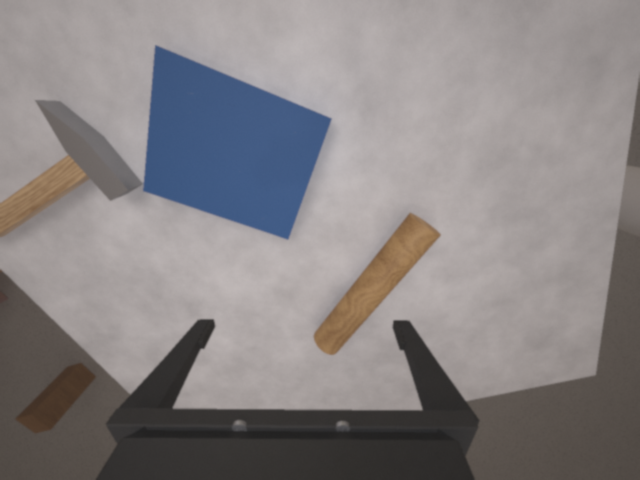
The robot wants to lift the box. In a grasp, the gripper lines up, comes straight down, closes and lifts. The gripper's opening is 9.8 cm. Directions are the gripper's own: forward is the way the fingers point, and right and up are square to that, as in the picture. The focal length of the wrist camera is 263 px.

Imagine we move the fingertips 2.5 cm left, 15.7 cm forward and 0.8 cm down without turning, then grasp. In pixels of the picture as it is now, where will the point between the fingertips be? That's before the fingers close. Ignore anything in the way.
[290, 225]

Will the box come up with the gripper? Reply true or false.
false

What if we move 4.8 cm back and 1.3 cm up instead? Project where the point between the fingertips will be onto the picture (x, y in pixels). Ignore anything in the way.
[294, 390]

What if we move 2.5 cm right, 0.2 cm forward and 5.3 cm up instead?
[354, 234]

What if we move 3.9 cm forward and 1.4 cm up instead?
[306, 264]

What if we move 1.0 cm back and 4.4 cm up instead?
[299, 263]

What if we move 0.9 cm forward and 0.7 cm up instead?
[304, 301]

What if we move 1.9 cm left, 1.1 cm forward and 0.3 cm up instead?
[272, 304]

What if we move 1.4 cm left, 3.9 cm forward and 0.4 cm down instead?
[287, 286]

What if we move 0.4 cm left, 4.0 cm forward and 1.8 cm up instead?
[300, 258]
